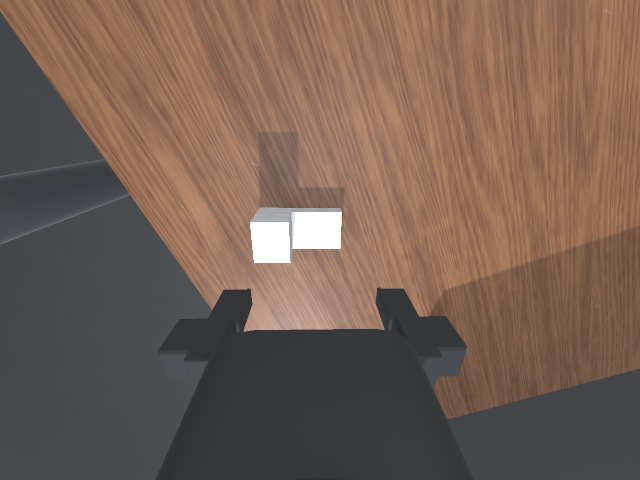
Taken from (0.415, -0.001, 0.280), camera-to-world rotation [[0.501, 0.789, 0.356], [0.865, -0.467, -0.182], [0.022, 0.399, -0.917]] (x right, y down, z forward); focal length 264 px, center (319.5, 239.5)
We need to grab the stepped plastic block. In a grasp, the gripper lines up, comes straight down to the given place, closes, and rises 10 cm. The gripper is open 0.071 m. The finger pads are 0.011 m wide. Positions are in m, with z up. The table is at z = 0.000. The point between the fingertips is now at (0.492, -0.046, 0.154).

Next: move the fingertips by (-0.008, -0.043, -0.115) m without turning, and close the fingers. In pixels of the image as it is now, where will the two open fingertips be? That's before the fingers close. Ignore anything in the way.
(236, 239) and (308, 239)

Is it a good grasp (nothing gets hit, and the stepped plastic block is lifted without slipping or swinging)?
Yes
